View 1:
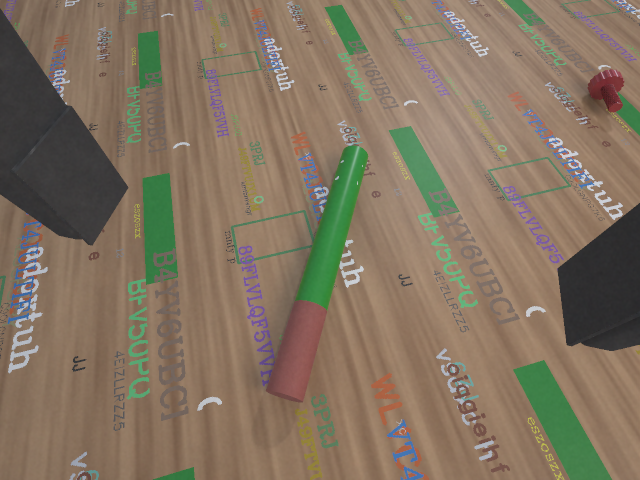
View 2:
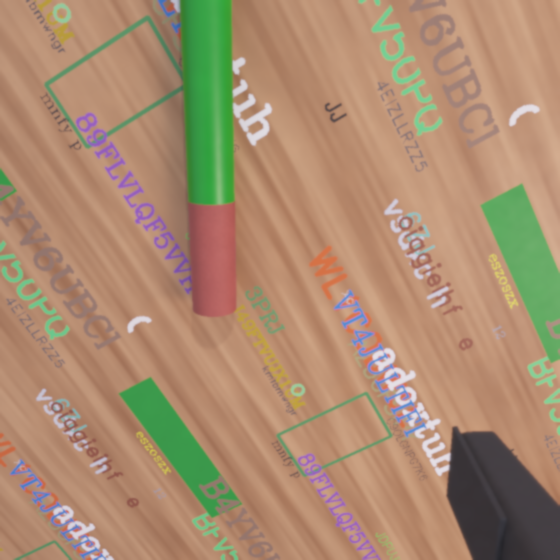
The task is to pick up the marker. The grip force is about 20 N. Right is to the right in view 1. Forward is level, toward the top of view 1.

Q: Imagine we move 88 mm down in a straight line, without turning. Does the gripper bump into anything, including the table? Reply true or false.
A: false
